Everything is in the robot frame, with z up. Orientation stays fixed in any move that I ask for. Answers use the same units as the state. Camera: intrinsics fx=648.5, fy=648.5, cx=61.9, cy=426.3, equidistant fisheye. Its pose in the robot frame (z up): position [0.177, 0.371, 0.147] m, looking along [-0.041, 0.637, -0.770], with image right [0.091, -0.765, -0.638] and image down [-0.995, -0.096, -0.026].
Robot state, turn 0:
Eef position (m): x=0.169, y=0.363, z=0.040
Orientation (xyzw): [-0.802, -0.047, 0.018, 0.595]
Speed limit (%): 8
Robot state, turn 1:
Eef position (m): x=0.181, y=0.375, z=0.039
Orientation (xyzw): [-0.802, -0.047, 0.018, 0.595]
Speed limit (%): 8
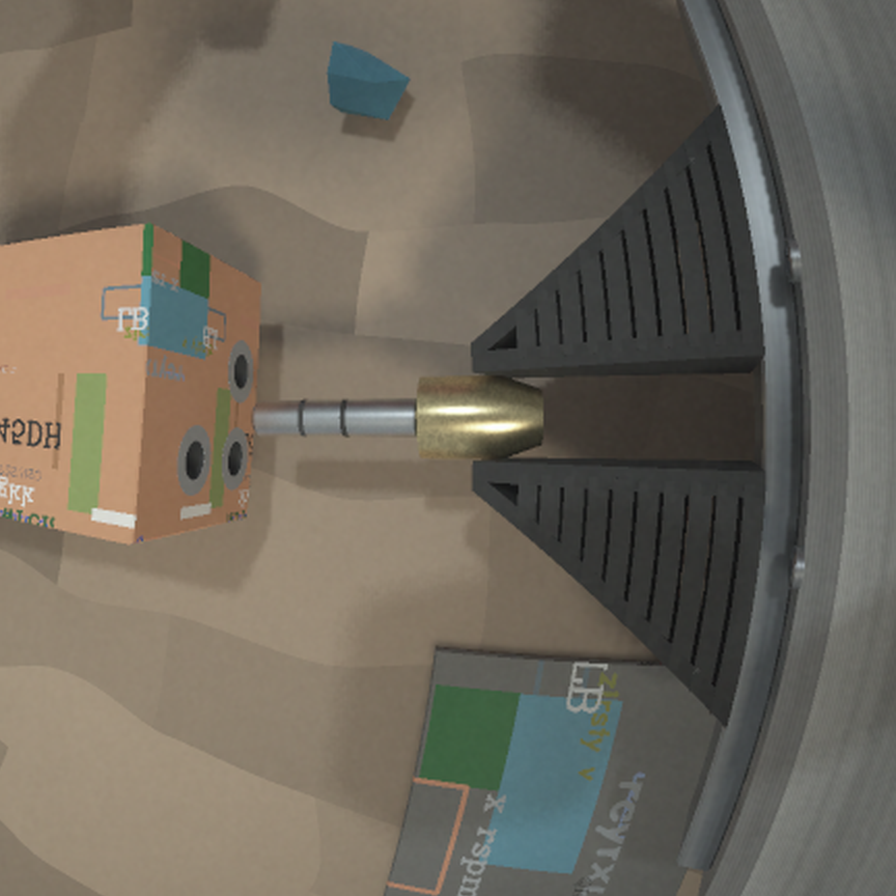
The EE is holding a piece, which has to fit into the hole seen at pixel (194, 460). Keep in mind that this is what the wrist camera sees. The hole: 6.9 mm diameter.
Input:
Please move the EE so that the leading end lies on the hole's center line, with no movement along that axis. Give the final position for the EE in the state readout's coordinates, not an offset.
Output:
x=0.173, y=0.375, z=0.047

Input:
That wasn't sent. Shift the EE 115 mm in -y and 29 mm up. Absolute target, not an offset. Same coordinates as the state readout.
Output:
x=0.181, y=0.260, z=0.068

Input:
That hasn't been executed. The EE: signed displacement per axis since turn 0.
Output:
x=0.012, y=0.012, z=-0.001
